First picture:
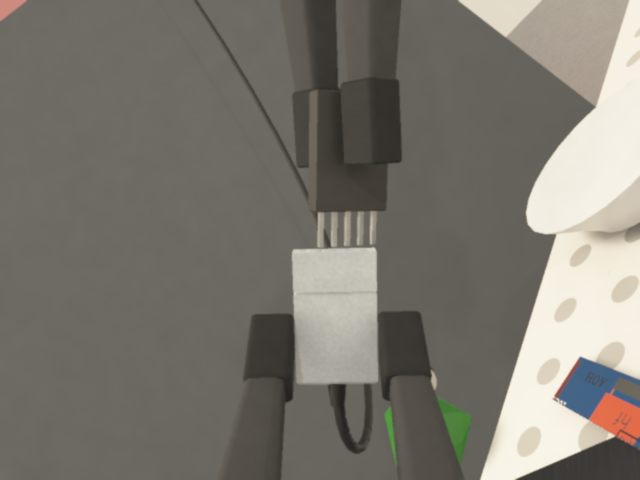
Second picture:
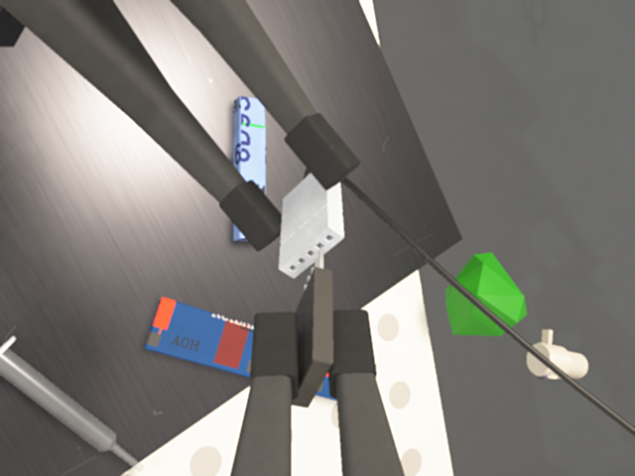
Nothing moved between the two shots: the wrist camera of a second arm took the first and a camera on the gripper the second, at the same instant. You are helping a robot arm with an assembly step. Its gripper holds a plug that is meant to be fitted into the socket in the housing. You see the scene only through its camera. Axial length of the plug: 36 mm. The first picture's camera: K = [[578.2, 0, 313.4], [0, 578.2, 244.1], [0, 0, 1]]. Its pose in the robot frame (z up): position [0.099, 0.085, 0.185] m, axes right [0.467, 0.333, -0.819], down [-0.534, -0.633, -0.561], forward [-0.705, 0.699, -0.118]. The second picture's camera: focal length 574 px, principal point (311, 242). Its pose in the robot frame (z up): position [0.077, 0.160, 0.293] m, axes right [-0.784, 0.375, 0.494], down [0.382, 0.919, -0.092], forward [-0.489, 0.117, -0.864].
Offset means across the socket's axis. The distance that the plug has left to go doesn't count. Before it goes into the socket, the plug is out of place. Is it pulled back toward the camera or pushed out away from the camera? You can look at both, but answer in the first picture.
Pushed out
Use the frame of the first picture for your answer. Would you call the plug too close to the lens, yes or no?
No
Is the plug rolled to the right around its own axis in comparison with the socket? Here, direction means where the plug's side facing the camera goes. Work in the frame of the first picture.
yes
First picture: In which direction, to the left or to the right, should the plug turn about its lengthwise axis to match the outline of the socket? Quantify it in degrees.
left, 26 degrees
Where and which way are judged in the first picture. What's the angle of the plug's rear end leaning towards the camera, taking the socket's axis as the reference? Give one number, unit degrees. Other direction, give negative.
0
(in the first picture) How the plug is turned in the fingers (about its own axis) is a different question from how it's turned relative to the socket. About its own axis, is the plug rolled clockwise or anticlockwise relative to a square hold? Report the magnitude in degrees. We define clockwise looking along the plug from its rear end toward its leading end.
clockwise, 18 degrees
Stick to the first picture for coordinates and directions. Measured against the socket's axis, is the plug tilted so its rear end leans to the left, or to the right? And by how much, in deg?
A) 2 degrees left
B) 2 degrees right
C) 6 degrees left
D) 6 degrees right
B
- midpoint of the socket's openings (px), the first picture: (334, 250)
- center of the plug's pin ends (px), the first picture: (347, 245)
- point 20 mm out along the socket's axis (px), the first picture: (332, 163)
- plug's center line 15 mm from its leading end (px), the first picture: (348, 182)
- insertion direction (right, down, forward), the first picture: [0.03, 0.99, 0.15]
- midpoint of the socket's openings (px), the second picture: (310, 253)
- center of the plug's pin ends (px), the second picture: (313, 268)
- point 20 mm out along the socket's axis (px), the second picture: (310, 311)
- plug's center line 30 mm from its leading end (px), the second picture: (310, 363)
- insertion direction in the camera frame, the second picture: [0.00, -0.65, 0.76]
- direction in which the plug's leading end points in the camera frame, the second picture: [0.02, -0.68, 0.73]
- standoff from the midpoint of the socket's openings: 0.5 mm
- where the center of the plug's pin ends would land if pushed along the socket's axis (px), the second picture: (313, 267)
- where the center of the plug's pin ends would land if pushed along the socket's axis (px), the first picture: (347, 247)
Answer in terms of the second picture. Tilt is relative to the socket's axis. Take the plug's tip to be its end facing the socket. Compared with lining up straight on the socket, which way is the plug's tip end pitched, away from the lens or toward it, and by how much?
Toward the lens, 2°
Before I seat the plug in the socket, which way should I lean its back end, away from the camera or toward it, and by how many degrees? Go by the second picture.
Toward the camera, by 2 degrees.
